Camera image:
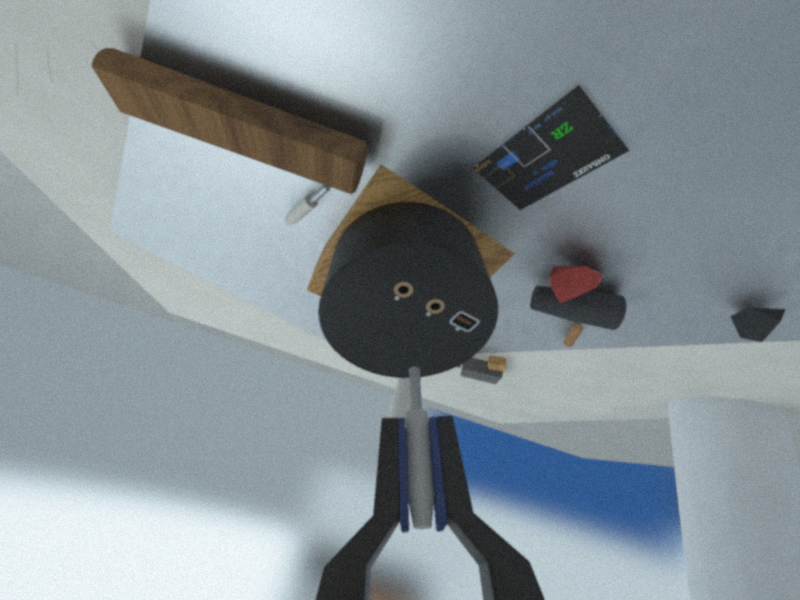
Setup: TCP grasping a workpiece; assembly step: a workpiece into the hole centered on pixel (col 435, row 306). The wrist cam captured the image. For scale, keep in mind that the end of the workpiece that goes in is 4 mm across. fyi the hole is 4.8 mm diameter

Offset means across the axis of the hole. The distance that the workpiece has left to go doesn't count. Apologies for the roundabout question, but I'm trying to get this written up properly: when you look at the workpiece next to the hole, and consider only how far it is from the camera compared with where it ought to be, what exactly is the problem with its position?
It's too far from the camera

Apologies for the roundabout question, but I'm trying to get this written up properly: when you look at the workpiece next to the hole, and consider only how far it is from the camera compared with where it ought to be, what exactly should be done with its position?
Move it closer to the camera

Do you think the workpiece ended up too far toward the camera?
No

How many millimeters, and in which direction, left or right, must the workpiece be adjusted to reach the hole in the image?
11.0 mm, right

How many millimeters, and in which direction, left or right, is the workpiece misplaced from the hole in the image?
11.0 mm, left

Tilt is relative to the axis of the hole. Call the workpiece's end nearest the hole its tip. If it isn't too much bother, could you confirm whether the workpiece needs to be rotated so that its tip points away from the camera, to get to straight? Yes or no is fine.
Yes

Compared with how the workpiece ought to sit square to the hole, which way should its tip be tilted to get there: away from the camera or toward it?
Away from the camera
